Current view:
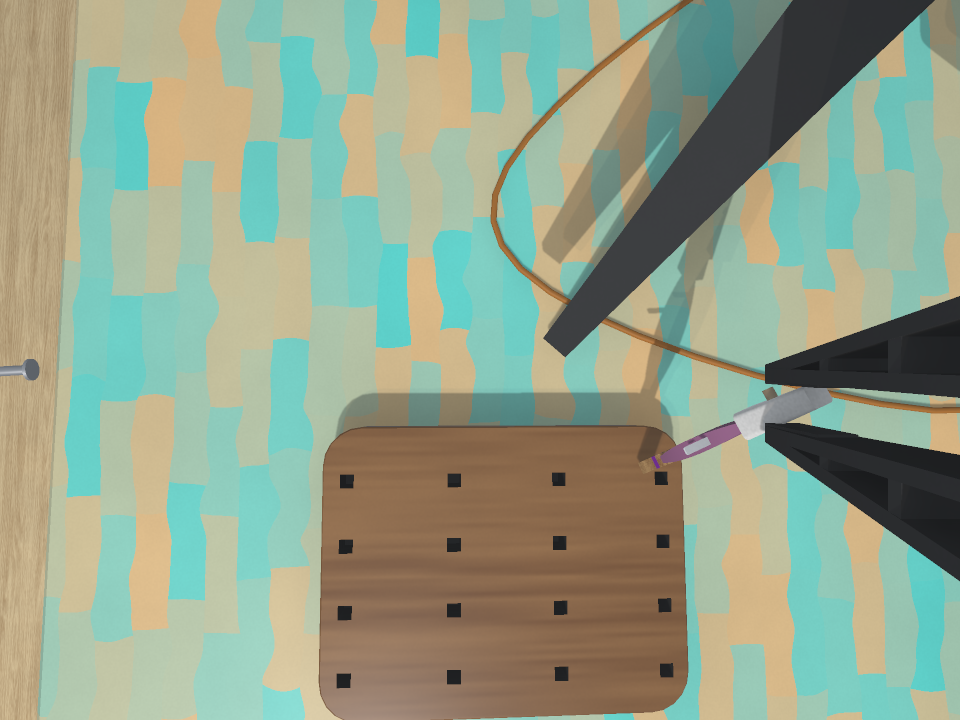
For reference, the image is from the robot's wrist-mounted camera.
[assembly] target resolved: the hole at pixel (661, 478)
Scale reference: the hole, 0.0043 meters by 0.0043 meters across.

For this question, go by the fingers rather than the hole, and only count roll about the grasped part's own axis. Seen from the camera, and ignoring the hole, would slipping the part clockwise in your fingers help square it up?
Yes
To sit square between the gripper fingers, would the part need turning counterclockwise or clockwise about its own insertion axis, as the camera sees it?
Clockwise
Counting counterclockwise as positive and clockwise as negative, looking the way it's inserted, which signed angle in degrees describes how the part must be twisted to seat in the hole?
-21°
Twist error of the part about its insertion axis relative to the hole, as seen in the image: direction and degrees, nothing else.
counterclockwise 21°
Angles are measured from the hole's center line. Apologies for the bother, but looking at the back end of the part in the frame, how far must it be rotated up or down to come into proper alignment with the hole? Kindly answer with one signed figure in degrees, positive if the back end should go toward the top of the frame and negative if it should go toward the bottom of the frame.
-20°
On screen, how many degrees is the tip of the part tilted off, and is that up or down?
20°, down
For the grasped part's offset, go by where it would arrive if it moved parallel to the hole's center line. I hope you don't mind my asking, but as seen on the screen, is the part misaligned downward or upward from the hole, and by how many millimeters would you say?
Upward, 2.2 mm
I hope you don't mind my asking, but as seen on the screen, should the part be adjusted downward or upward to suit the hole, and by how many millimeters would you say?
Downward, 2.2 mm
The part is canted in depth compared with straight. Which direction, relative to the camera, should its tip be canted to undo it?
Away from the camera
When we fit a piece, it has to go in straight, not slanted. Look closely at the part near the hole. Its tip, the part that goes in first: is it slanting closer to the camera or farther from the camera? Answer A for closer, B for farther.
A
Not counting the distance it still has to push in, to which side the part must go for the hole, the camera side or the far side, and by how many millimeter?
To the far side, 6.8 mm.
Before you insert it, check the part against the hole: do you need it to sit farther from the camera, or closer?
Farther
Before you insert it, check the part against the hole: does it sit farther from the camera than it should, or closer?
Closer
